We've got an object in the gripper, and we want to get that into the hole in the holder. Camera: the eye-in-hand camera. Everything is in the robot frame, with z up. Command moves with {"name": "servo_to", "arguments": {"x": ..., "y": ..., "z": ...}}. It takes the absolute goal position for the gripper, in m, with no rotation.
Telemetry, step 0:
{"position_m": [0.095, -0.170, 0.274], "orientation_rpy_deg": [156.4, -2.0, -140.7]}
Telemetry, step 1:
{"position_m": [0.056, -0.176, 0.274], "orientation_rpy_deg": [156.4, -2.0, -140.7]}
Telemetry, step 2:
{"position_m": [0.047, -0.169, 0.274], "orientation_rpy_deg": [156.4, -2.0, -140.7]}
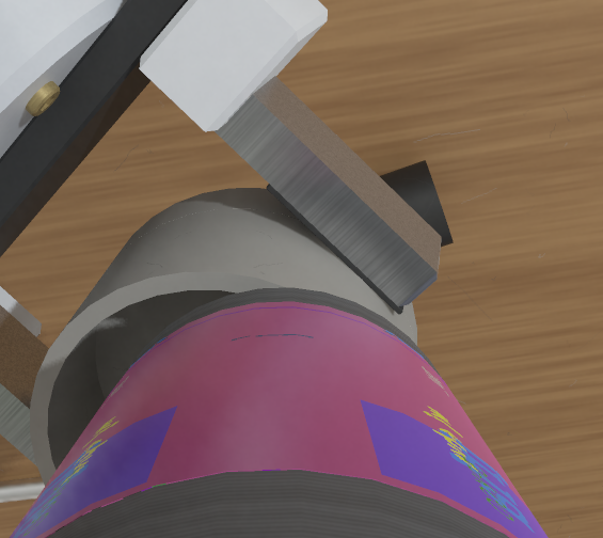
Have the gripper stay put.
{"name": "servo_to", "arguments": {"x": 0.047, "y": -0.169, "z": 0.274}}
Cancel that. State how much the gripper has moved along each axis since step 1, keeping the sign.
[-0.009, 0.007, 0.000]
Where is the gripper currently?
[0.047, -0.169, 0.274]
